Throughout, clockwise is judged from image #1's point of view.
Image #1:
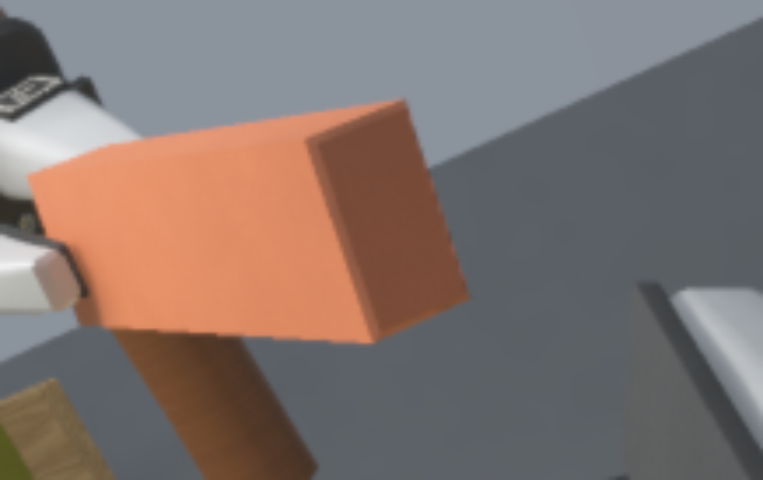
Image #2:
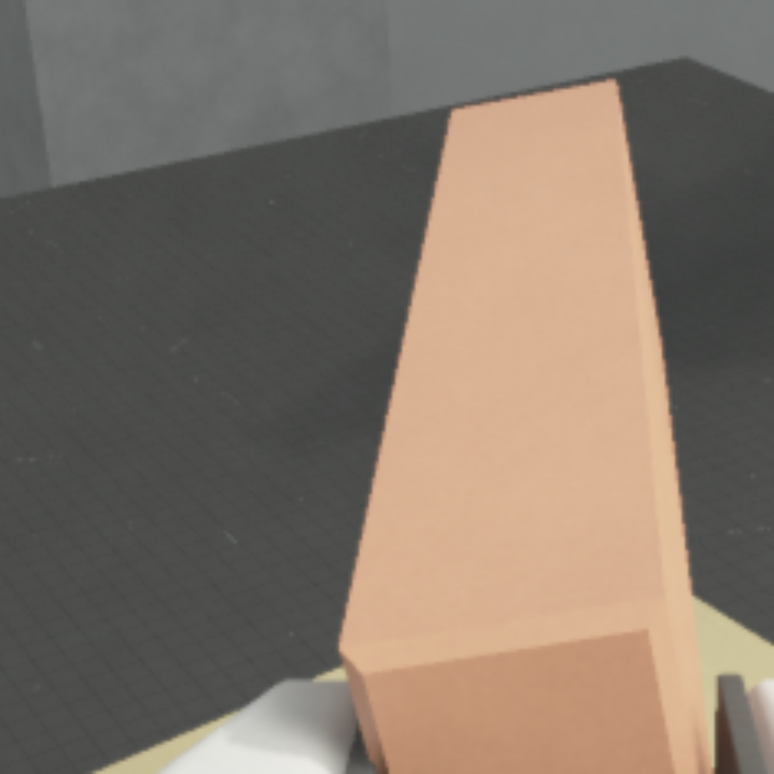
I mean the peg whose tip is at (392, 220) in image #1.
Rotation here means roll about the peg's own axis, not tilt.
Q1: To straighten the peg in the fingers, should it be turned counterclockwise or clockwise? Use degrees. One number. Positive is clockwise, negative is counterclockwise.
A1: -10.5

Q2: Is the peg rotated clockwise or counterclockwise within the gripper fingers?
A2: Clockwise
